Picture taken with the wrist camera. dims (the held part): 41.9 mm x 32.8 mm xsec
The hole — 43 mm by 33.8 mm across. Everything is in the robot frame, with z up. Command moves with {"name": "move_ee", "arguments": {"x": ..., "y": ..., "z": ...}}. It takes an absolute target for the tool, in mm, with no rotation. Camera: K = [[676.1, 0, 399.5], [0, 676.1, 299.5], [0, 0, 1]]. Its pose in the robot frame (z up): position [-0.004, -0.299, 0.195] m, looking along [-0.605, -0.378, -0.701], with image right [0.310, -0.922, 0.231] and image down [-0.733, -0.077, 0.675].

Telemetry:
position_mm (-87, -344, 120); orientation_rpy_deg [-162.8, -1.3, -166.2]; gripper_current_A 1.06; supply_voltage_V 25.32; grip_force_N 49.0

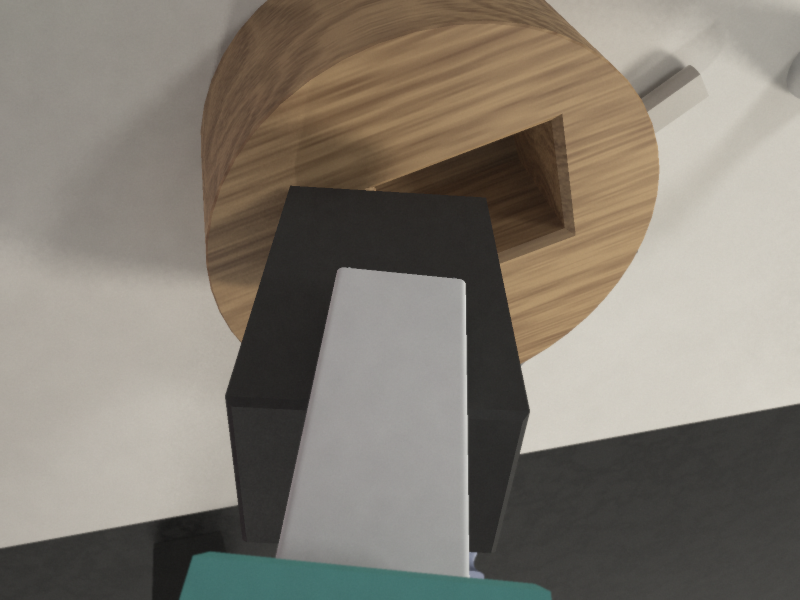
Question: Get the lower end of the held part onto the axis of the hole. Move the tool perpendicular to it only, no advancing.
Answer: {"name": "move_ee", "arguments": {"x": -78, "y": -368, "z": 120}}

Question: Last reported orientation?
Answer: [-162.8, -1.3, -166.2]
